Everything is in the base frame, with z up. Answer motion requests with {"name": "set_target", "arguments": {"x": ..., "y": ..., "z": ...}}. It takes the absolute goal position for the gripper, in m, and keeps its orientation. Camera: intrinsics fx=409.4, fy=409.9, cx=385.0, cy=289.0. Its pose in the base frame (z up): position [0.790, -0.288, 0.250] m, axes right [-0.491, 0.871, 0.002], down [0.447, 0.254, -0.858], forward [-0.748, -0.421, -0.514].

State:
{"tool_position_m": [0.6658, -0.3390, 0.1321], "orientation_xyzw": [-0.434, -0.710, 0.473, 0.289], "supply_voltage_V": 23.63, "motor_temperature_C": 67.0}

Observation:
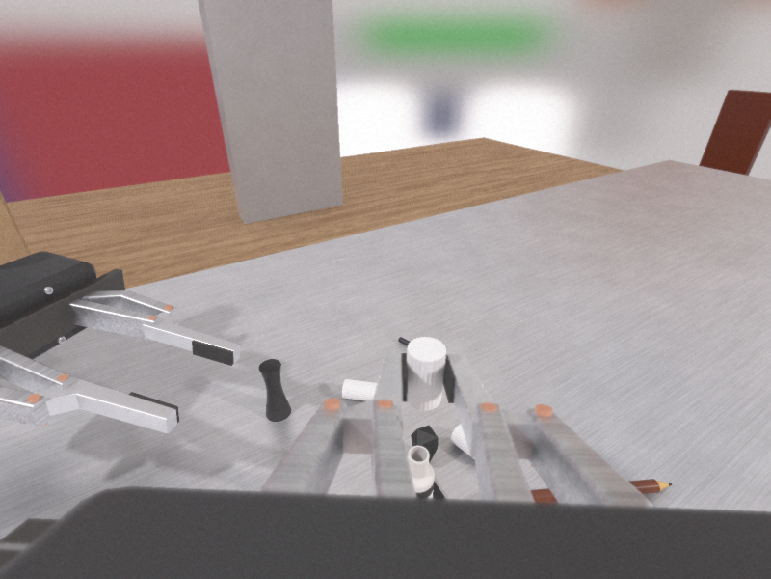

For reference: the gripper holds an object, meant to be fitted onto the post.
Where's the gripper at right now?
[0.6658, -0.3390, 0.1321]

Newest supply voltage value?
23.63 V
